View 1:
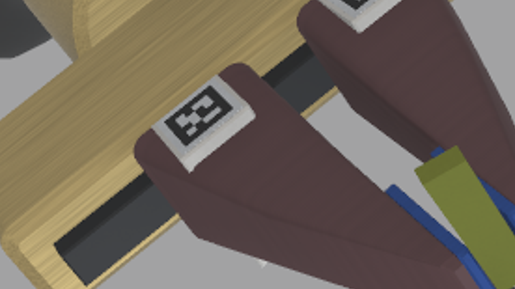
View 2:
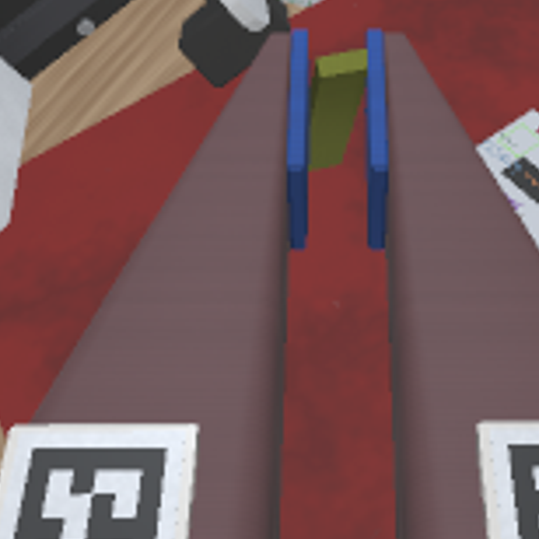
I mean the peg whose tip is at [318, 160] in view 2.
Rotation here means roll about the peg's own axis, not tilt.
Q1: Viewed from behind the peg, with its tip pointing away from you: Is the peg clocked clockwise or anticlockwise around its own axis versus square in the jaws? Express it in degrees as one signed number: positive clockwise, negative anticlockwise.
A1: -13

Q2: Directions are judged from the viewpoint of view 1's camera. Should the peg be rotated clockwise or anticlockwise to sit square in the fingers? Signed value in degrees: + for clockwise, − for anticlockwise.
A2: -13

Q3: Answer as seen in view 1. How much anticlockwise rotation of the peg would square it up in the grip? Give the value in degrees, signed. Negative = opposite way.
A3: +13
